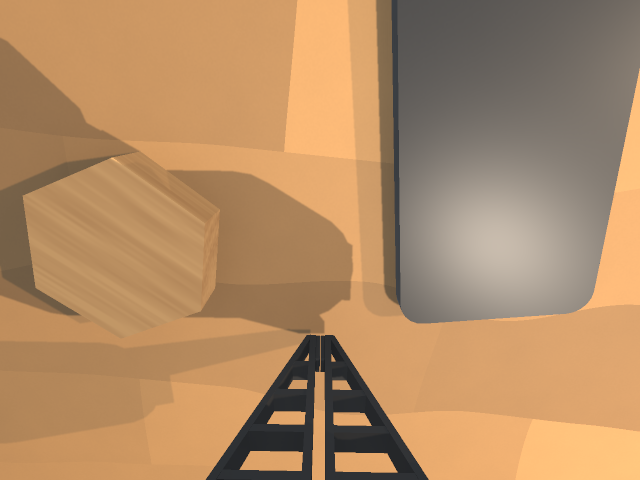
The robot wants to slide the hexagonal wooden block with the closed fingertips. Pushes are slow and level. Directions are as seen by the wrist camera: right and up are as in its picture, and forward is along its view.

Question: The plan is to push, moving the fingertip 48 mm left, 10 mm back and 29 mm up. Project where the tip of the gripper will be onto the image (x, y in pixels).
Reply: (187, 268)

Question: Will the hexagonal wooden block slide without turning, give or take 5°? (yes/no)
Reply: yes
